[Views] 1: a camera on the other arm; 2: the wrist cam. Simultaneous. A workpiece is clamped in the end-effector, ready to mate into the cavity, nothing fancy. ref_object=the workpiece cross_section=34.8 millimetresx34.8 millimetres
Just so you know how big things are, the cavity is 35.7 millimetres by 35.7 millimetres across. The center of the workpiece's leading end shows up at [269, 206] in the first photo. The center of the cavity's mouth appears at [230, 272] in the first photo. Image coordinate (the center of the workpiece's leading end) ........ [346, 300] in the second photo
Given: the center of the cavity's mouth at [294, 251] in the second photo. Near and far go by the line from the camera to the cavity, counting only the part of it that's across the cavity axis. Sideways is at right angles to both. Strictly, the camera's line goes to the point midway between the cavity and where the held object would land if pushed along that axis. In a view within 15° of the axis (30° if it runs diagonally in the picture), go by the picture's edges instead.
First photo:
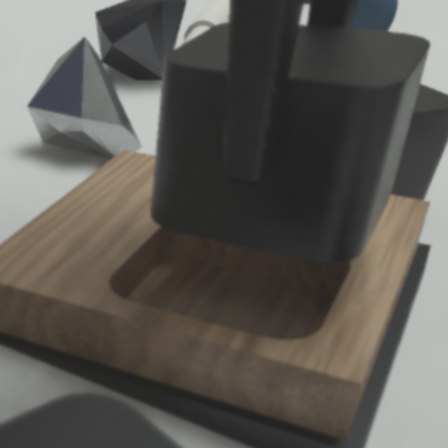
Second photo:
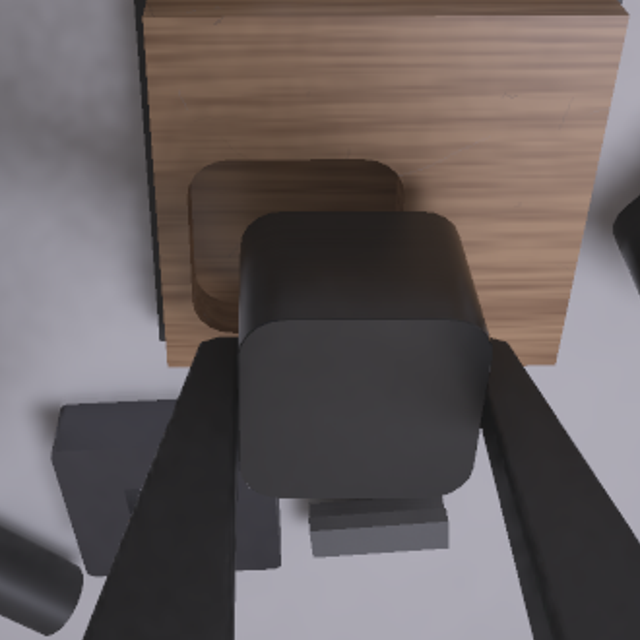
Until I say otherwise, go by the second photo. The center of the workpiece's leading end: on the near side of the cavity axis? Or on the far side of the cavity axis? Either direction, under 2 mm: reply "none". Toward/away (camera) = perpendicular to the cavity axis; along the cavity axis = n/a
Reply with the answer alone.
far side
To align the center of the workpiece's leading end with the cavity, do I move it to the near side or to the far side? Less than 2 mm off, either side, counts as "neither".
near side
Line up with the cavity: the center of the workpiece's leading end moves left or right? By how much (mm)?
left, 8 mm
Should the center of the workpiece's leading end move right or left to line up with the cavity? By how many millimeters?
left, 8 mm
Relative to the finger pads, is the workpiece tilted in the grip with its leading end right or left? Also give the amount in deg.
0°
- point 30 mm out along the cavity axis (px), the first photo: [256, 103]
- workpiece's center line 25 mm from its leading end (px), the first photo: [295, 61]
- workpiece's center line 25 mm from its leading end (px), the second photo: [359, 405]
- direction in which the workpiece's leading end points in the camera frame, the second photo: [0.00, -0.56, 0.83]
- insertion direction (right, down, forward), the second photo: [0.00, -0.56, 0.83]
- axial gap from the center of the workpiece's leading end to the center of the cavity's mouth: 10 mm
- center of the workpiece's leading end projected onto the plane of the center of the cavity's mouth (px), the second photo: [342, 265]
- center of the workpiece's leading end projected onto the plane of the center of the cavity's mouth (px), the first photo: [260, 256]
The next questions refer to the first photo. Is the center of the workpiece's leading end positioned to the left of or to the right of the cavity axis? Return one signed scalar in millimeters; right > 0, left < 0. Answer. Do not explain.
5
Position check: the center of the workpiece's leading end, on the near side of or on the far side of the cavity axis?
far side
